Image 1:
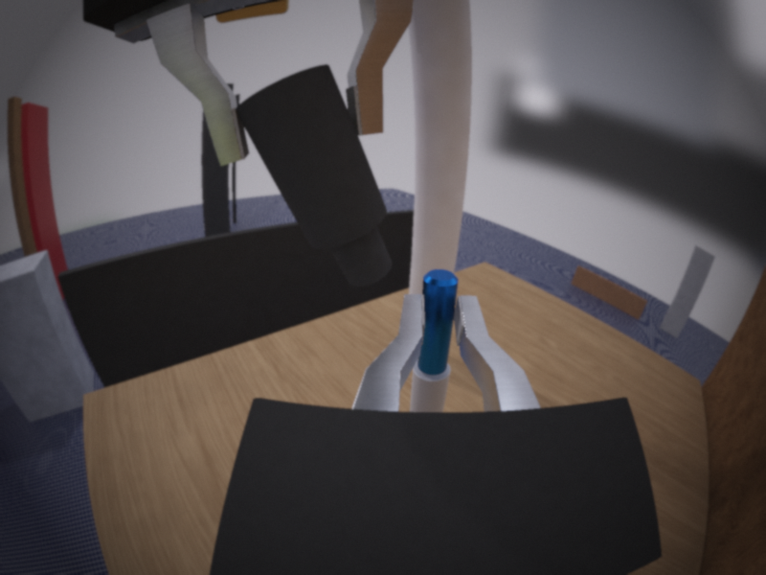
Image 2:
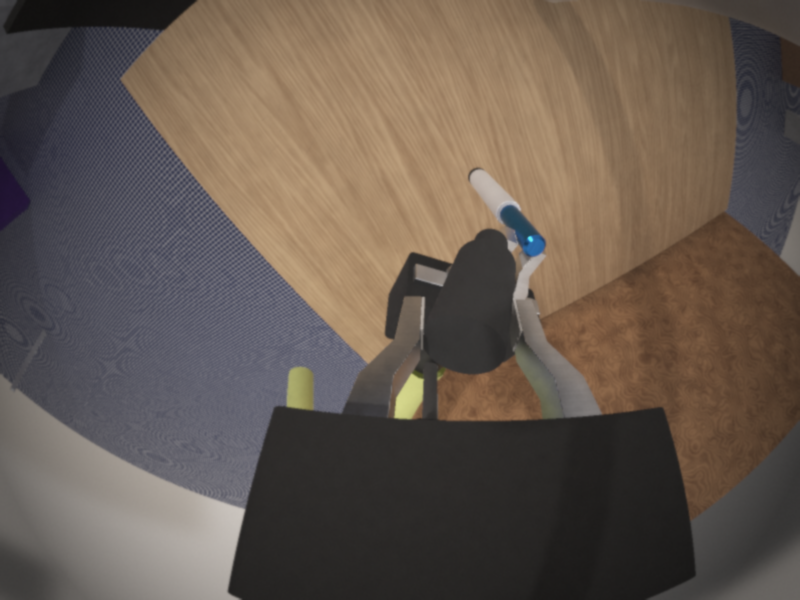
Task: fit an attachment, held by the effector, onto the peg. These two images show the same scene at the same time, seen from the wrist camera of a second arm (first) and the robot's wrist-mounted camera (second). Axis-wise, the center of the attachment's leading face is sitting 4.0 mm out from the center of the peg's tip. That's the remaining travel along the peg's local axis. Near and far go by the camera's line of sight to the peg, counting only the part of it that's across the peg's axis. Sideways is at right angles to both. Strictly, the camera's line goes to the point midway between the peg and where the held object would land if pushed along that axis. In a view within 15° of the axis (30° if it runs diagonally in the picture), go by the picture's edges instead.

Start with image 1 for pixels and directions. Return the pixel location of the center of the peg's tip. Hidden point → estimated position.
[441, 274]
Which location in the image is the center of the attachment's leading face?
[369, 271]
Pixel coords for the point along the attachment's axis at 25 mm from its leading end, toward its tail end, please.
[346, 222]
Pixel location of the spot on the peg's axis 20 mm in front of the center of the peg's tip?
[444, 232]
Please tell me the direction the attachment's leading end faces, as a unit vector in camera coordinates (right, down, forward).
[0.35, 0.74, 0.57]
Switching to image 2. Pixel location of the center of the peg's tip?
[535, 247]
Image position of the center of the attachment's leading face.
[491, 243]
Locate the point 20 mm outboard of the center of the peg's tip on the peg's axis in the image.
[547, 263]
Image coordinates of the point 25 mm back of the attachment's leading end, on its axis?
[485, 266]
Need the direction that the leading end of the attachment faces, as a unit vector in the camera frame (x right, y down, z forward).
[0.35, -0.64, 0.69]
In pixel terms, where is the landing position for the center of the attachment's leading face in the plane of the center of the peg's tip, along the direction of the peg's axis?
[489, 240]
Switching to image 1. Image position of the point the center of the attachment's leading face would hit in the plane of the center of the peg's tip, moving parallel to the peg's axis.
[369, 279]
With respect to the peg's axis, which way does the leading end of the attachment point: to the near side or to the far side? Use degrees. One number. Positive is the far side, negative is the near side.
12
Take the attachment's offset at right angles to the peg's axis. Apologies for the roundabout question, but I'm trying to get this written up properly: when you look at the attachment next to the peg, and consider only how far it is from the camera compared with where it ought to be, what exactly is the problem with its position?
It's too close to the camera
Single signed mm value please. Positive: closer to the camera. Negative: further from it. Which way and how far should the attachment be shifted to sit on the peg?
-7.1
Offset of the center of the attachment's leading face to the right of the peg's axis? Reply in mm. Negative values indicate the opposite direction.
-32.2
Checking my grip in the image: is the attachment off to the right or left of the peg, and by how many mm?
Left, 32.2 mm
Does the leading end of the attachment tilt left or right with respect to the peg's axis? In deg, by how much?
19° right
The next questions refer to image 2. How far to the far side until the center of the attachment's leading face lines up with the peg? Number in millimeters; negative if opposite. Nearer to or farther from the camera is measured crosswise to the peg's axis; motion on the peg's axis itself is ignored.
24.3
